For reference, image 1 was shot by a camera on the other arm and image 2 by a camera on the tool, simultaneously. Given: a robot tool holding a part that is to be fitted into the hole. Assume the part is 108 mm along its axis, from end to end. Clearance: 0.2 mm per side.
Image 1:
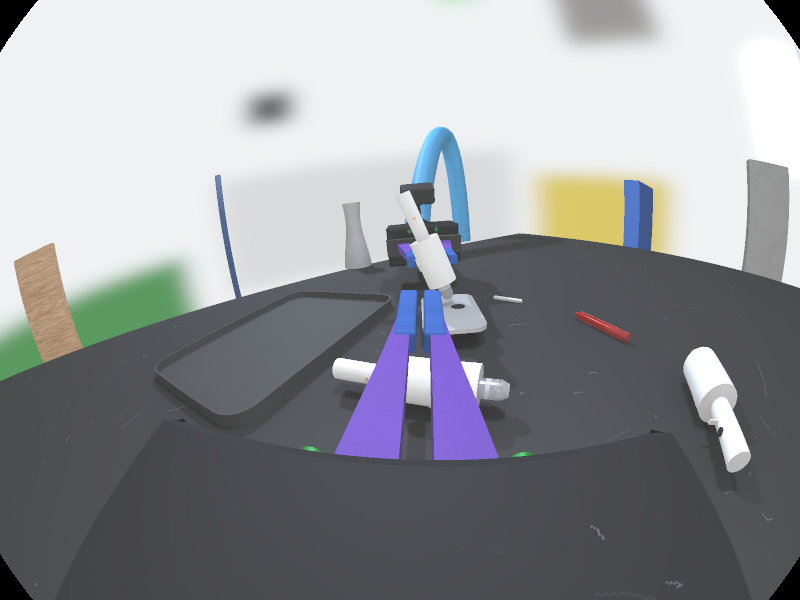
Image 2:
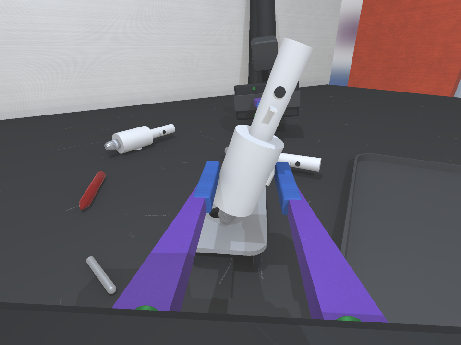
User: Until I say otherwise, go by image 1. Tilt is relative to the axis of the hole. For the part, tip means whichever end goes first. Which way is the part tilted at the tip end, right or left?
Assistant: Right
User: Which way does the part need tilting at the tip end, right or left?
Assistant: Left
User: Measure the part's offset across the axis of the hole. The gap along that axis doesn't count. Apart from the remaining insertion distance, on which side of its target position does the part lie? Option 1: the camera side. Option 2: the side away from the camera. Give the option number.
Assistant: 2
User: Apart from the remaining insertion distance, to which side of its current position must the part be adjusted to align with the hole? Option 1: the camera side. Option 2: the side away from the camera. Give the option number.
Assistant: 1
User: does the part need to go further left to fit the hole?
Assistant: no
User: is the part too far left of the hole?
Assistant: yes
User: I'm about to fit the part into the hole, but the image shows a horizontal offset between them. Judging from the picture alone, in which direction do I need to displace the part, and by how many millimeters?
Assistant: Right, 8 mm.
